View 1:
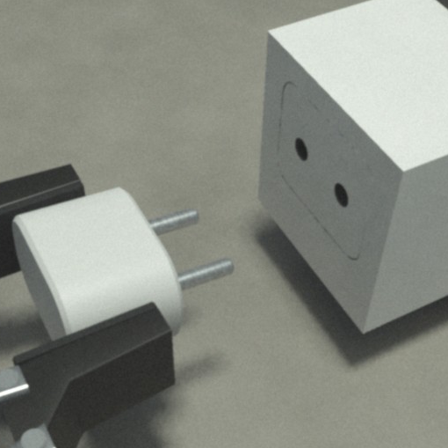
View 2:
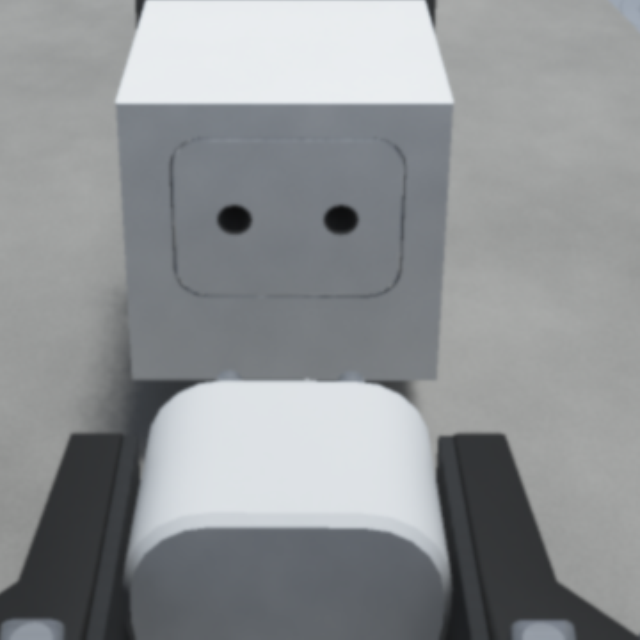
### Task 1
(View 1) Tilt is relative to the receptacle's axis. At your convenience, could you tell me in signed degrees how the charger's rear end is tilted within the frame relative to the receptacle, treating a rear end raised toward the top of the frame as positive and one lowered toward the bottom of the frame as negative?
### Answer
+3°

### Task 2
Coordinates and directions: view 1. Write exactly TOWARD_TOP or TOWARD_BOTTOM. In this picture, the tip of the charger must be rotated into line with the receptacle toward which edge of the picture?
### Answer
TOWARD_TOP

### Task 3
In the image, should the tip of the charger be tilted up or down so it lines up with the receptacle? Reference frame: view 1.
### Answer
up

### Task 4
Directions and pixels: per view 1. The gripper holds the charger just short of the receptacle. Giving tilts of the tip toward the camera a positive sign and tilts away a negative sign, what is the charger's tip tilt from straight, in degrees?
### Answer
-3°

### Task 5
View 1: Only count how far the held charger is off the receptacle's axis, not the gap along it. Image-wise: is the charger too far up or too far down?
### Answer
Too far down

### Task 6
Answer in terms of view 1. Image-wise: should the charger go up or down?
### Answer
Up

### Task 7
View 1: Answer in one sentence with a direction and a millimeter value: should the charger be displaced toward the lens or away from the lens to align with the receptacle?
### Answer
It should be displaced 6.9 mm toward the lens.
